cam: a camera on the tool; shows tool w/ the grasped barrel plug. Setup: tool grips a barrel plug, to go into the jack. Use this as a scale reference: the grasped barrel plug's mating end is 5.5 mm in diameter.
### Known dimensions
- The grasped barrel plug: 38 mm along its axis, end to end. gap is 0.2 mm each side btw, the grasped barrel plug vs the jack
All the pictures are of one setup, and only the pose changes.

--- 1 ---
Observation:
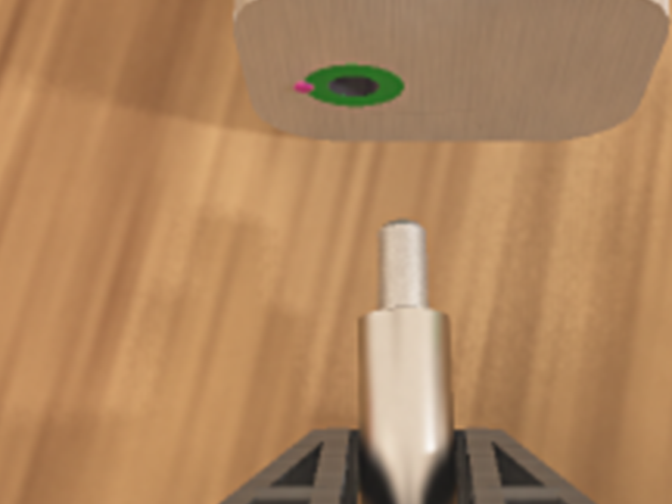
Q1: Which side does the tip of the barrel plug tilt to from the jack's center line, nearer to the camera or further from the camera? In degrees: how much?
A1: Further, 1°
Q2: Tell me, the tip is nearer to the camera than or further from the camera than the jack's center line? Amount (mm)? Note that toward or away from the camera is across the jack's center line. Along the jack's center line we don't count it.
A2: Further, 3.2 mm
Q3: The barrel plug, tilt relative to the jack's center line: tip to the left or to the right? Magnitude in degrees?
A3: Left, 1°
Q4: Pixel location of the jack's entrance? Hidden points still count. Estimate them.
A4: (353, 86)
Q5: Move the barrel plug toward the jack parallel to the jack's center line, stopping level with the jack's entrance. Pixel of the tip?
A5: (401, 98)
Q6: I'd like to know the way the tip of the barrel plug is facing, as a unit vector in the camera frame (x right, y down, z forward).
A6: [-0.03, -0.92, 0.38]

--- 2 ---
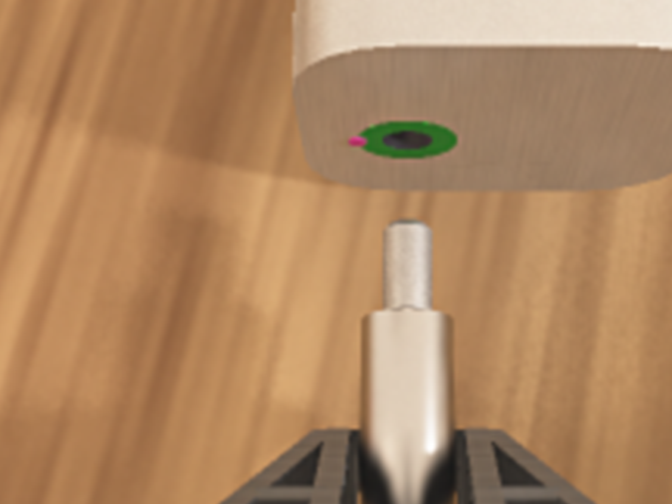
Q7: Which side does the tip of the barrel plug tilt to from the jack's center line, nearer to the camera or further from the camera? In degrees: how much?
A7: 0°
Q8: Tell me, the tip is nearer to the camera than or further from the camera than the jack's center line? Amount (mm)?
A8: 0.0 mm
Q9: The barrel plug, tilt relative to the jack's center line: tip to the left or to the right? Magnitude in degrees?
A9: 0°
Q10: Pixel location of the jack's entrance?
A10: (407, 140)
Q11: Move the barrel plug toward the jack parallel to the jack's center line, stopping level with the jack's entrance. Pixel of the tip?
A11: (407, 140)
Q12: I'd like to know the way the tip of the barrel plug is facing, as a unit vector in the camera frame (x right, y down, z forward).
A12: [0.00, -0.93, 0.37]

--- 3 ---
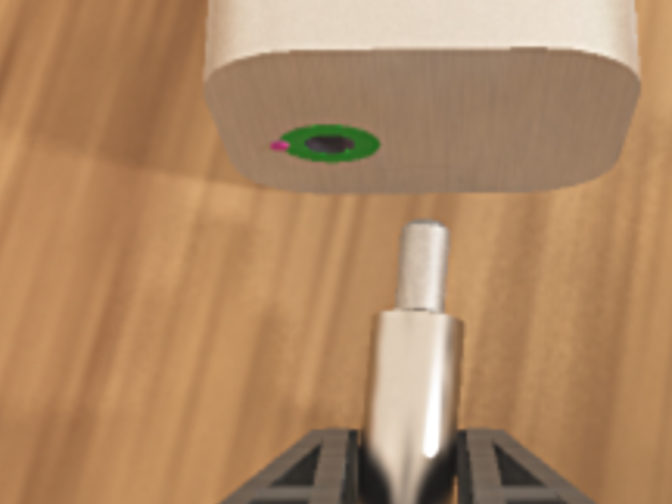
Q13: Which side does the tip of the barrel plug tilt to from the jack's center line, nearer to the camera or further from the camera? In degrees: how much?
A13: Nearer, 2°
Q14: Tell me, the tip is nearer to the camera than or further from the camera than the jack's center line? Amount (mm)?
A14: Nearer, 0.4 mm
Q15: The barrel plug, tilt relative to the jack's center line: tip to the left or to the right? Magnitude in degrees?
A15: Right, 5°
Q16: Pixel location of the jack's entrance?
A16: (329, 144)
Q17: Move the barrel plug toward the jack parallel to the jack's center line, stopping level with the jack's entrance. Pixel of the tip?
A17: (425, 143)
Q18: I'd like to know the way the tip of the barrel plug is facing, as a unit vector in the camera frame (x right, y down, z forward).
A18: [0.08, -0.94, 0.34]
